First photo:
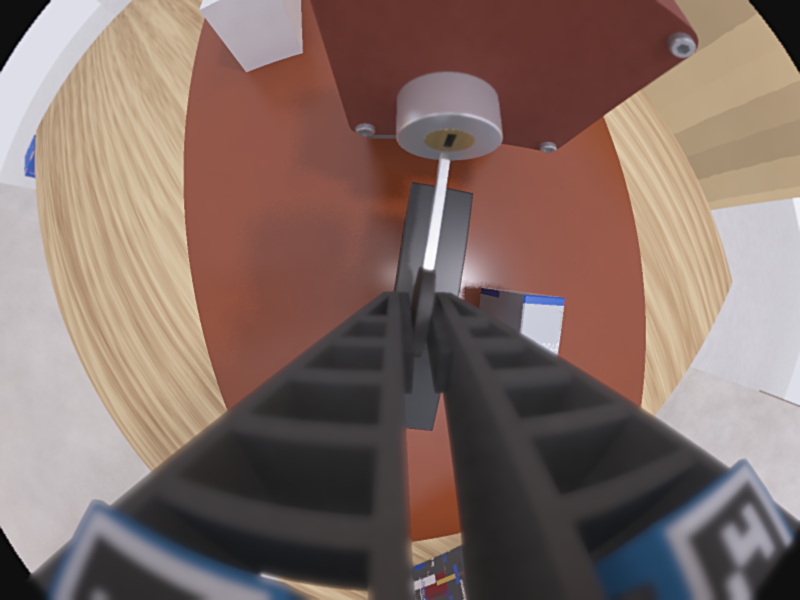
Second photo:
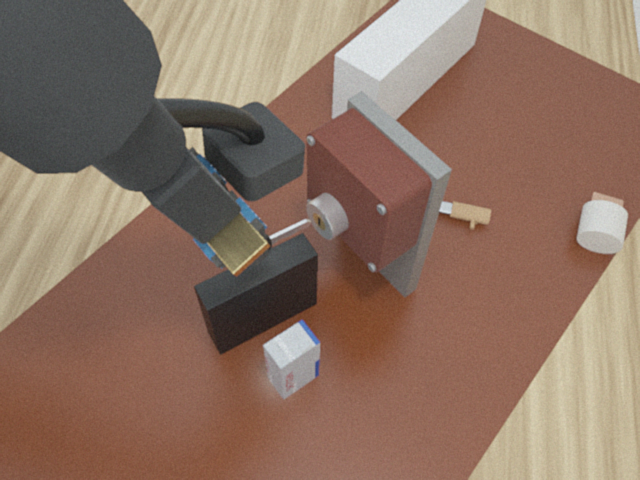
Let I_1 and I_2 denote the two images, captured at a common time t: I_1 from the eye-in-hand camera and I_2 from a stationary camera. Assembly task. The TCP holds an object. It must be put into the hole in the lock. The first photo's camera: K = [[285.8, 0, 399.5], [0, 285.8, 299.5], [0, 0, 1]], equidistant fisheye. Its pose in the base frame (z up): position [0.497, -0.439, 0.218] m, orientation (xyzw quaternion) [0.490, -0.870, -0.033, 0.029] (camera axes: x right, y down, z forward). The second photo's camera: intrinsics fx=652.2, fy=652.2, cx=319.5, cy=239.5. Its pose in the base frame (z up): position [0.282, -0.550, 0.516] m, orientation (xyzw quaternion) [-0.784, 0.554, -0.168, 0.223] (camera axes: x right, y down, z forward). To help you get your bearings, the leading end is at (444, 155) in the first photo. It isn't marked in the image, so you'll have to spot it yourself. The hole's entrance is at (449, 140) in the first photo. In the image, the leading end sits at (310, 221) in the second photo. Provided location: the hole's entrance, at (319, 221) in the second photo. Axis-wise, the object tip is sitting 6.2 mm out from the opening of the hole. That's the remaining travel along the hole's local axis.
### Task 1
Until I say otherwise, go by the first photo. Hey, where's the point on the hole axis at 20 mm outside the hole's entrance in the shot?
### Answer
(451, 207)

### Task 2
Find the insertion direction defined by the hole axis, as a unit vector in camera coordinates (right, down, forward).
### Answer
[0.02, -1.00, -0.09]

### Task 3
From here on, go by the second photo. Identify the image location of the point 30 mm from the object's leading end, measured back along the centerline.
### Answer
(271, 240)

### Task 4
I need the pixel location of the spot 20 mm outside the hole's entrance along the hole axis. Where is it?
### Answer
(296, 236)

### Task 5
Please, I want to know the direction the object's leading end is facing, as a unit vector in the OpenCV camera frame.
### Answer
[0.86, -0.43, 0.27]

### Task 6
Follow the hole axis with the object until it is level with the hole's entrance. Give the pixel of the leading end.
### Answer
(317, 217)

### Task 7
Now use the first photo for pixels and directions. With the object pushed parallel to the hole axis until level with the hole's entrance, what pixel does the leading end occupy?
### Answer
(443, 135)

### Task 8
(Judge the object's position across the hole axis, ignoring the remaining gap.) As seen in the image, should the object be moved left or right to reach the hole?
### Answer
Right

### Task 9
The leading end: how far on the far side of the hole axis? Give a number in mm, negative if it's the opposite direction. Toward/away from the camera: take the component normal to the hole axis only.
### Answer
-3.3

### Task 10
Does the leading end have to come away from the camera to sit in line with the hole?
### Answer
Yes

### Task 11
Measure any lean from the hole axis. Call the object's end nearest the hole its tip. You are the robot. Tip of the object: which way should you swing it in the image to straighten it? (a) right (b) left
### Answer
b

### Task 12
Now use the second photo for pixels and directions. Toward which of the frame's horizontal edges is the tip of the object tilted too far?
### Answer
Toward the bottom edge

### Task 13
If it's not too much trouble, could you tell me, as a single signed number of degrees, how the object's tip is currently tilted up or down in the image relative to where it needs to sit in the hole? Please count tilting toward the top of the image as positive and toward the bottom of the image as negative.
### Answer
-7°
